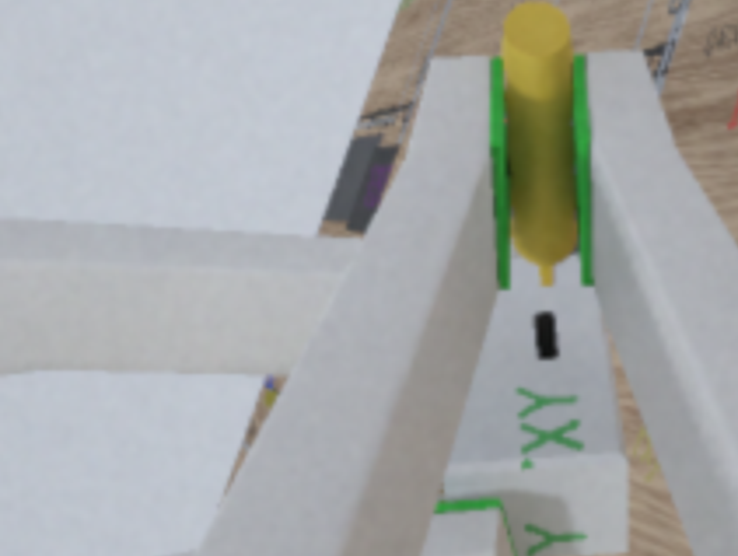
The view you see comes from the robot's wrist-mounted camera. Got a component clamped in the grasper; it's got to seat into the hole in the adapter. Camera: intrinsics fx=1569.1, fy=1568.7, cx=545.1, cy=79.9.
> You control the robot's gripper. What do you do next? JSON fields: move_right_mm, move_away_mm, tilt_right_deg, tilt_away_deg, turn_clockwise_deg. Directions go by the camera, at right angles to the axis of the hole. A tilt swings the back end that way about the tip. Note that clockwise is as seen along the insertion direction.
{"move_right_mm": -0.2, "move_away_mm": 0.0, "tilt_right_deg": 0, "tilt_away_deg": 0, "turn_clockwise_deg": 0}

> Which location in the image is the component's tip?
(545, 267)

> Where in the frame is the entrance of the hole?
(546, 335)

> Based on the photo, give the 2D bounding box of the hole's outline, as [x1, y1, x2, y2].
[532, 311, 559, 360]

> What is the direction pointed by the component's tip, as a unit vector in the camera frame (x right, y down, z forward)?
[0.03, 0.86, 0.51]

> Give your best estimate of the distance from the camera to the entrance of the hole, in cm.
20.9 cm

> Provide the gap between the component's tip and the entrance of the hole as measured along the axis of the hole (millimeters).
11.2

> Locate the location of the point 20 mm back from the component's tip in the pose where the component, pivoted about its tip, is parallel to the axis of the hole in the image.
(540, 134)

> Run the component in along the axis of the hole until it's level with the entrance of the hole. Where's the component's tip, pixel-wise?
(547, 335)

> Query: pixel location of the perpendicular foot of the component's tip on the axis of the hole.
(543, 267)

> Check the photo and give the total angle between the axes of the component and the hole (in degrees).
0.1
